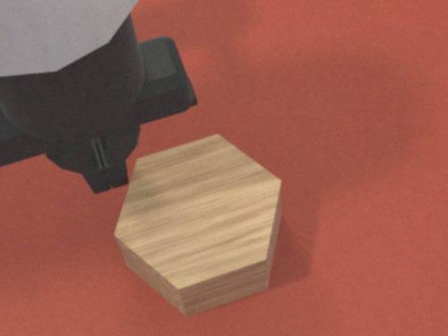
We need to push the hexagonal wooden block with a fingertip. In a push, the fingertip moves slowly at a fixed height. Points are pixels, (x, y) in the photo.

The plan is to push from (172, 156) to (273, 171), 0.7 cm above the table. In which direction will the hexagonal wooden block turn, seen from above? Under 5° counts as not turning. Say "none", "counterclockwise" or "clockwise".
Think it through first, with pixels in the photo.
In the photo, it goes mostly right.
The center of mass is at (202, 224). Projected to the push's height, it's at (204, 233).
The push's line passes above the center of mass.
Pushing right, above the center of mass, turns it clockwise.
Answer: clockwise
